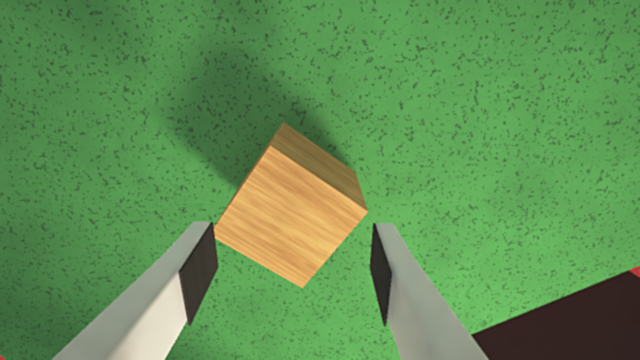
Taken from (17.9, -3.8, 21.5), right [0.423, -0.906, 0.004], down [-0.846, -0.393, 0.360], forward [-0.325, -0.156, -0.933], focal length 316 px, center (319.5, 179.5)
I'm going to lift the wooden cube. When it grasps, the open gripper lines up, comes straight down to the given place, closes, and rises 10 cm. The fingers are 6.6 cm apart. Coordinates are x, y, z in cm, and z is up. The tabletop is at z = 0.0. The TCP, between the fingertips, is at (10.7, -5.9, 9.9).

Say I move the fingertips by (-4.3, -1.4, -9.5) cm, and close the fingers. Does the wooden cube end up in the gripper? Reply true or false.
false

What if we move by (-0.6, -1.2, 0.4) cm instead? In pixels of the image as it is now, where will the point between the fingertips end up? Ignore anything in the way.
(313, 271)

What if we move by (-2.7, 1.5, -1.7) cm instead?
(246, 257)

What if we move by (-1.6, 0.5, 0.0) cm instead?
(269, 270)

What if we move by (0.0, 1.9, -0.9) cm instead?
(255, 218)

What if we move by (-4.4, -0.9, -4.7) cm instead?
(284, 264)

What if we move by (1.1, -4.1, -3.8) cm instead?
(375, 218)

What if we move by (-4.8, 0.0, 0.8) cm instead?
(250, 337)

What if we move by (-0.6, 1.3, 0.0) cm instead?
(259, 245)
